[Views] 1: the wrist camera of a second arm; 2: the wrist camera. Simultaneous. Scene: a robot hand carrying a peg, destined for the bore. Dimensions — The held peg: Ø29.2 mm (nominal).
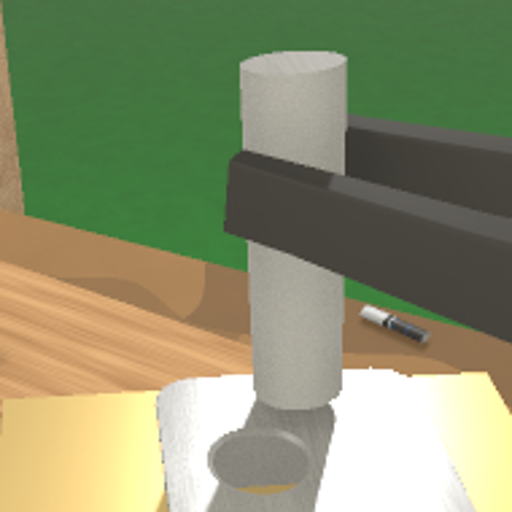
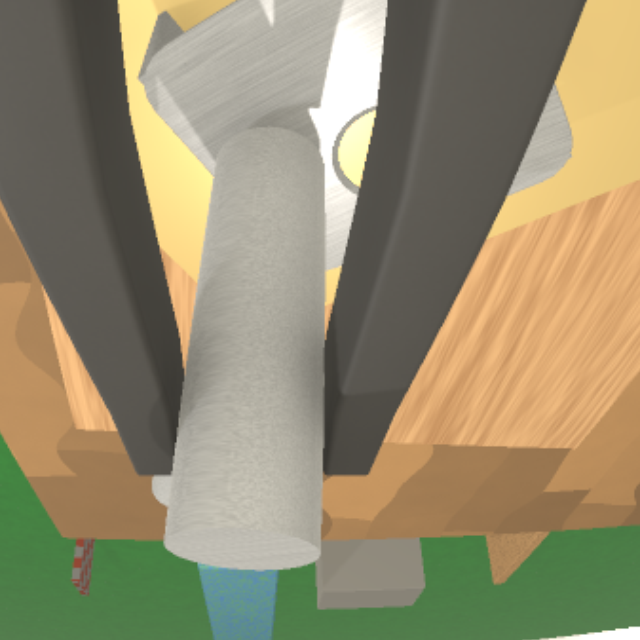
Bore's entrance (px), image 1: [260, 460]
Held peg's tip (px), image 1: [297, 387]
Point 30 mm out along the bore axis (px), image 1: [266, 381]
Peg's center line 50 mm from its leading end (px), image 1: [295, 244]
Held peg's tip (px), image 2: [270, 169]
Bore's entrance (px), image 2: [392, 154]
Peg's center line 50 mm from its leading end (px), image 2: [259, 319]
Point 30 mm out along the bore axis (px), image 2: [411, 222]
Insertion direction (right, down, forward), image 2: [0.00, -0.82, 0.57]
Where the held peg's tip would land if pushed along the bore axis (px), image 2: [269, 157]
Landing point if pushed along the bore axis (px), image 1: [296, 400]

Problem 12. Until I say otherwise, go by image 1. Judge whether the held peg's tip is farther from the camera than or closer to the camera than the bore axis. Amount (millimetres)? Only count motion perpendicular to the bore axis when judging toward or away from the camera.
Farther, 32 mm

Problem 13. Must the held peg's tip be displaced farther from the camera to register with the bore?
No

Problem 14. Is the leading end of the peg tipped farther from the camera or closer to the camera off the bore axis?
Closer

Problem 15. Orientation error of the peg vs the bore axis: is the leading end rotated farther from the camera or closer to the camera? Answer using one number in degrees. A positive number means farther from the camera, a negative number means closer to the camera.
-6

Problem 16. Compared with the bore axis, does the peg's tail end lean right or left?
Left

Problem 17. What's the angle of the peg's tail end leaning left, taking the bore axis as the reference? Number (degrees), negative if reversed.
5

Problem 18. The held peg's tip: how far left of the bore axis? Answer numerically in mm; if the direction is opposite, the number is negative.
-10

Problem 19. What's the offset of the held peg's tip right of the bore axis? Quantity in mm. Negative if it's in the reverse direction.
10
